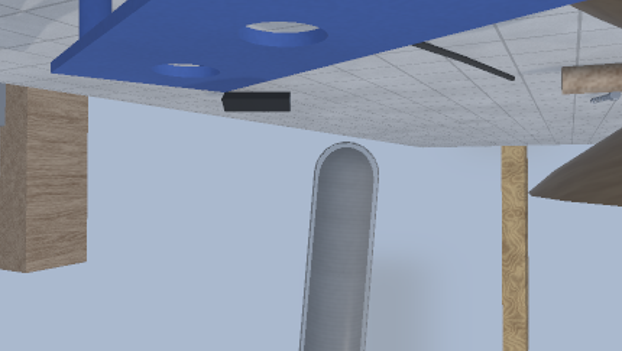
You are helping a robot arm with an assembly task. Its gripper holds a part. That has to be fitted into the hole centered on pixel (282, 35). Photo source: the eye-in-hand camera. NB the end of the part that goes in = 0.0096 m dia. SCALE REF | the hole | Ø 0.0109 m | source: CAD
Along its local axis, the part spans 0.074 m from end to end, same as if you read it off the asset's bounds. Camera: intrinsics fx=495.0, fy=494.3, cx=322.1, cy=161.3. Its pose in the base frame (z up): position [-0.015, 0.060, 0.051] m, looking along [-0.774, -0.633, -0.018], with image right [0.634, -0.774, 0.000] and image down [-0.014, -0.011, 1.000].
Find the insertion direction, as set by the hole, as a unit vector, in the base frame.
[0.00, 0.00, -1.00]
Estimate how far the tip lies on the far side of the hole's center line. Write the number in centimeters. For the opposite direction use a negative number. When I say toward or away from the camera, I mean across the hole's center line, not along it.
1.40
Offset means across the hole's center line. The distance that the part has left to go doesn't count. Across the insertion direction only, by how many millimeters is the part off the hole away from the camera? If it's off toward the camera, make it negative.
+14.0 mm
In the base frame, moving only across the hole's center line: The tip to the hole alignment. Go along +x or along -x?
+x
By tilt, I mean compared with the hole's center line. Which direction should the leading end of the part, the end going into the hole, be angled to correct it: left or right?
left
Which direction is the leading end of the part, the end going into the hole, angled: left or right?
right
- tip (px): [349, 142]
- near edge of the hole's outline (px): [278, 21]
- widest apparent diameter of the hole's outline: 91 px
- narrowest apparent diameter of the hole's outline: 25 px
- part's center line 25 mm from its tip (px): [335, 312]
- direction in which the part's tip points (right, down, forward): [0.08, -1.00, 0.04]
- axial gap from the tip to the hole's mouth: 1.20 cm
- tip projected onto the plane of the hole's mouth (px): [349, 61]
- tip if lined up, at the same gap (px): [282, 135]
